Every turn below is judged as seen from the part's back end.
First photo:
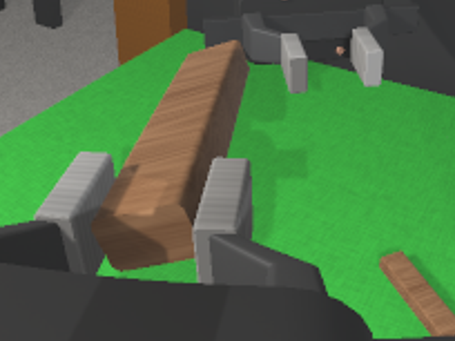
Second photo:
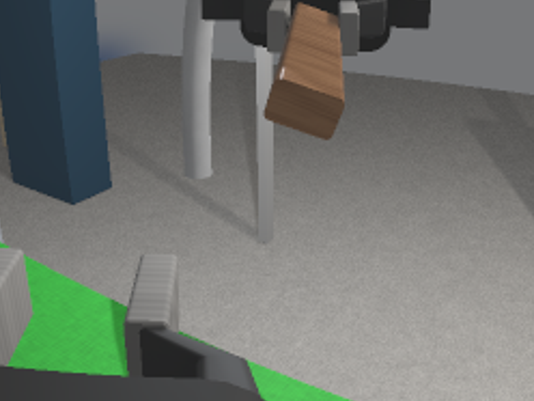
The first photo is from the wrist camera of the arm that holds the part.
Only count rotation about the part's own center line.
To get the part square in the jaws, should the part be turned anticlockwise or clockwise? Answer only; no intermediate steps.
clockwise
